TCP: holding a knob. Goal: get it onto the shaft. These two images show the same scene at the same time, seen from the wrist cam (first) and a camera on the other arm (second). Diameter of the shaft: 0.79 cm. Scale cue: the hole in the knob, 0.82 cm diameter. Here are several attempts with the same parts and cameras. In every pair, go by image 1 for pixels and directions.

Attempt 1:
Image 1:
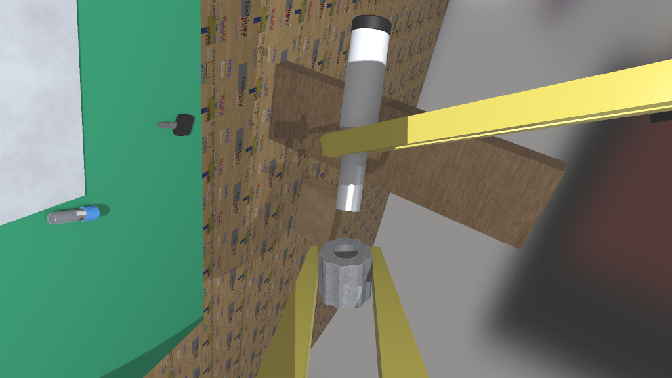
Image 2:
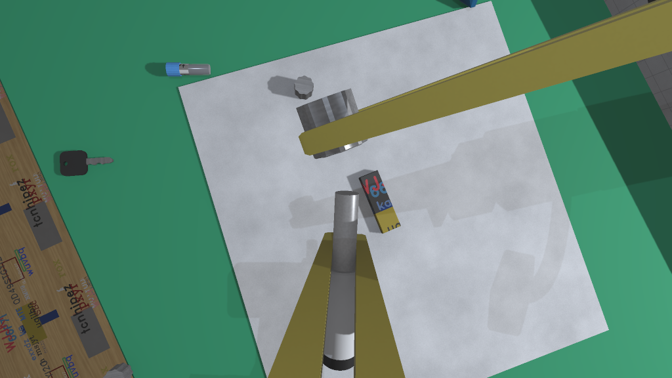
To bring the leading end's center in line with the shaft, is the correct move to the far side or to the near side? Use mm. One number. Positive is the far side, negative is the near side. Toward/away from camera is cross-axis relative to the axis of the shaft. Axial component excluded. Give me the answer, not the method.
-2.4

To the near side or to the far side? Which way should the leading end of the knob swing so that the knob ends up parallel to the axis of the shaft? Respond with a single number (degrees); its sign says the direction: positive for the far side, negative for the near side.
21
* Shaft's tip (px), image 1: [347, 209]

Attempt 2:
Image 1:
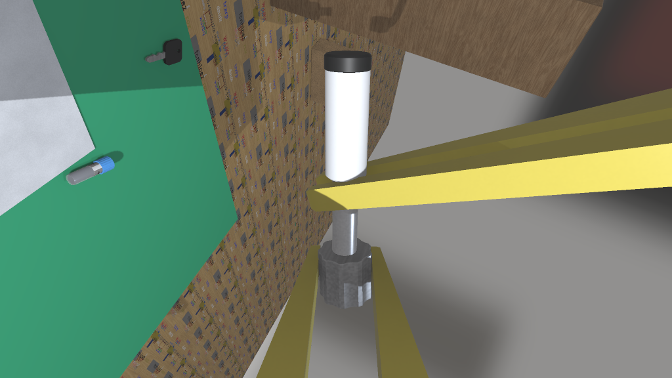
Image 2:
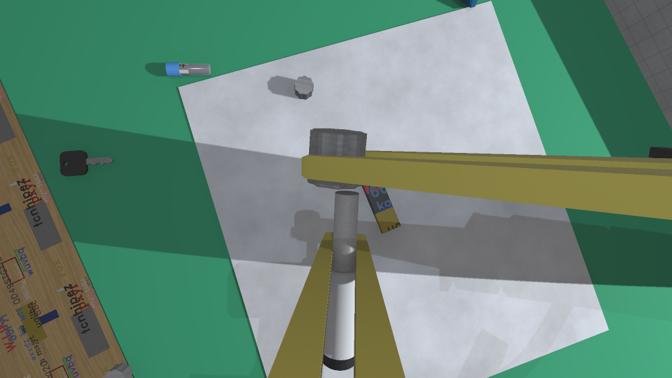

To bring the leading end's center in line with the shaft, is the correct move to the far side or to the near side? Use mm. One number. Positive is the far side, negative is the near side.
-4.3

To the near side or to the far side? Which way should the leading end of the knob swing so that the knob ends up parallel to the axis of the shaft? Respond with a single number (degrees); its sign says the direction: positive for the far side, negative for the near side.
-2
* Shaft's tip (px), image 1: [344, 248]

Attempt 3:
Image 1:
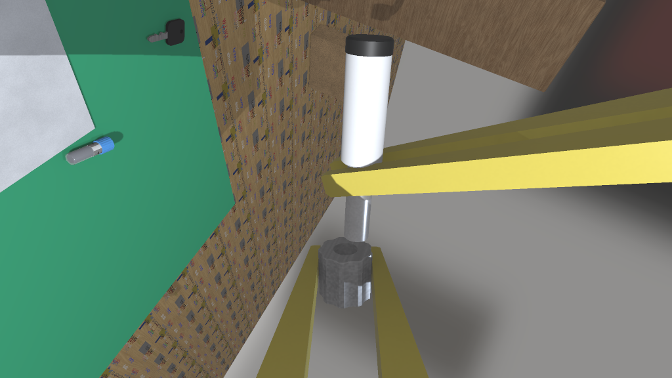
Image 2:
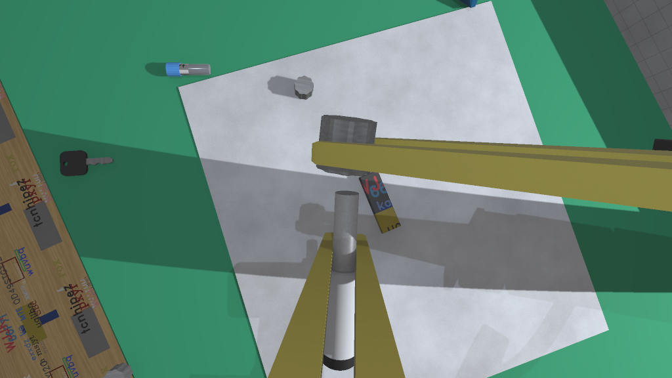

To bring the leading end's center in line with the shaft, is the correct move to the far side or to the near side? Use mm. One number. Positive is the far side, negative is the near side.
-2.4

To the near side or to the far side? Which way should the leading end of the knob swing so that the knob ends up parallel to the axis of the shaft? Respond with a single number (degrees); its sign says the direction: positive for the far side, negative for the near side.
-5
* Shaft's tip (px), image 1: [356, 235]

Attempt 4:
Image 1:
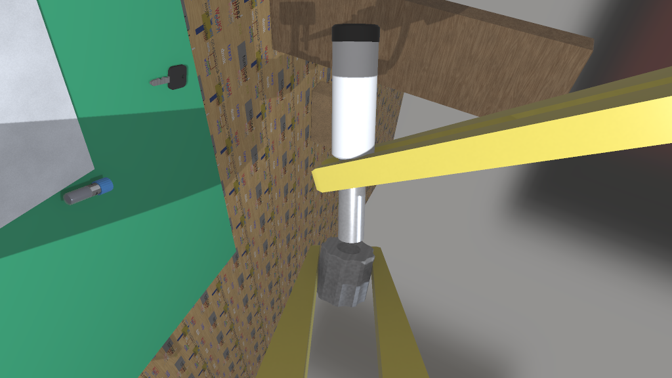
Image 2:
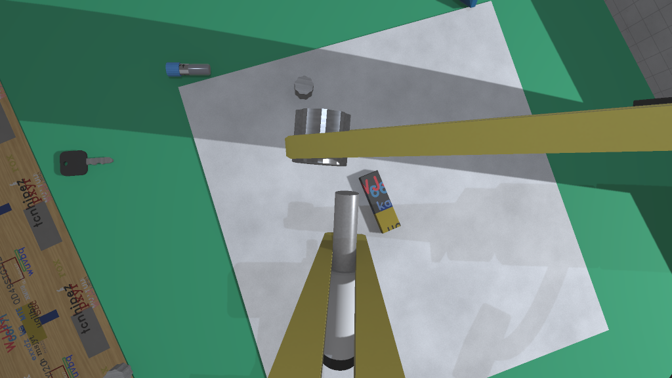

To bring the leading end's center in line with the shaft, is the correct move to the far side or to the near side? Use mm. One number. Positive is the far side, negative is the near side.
-10.0

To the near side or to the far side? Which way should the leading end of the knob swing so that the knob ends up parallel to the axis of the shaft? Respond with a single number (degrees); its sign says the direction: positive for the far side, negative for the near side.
0
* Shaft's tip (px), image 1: [350, 237]
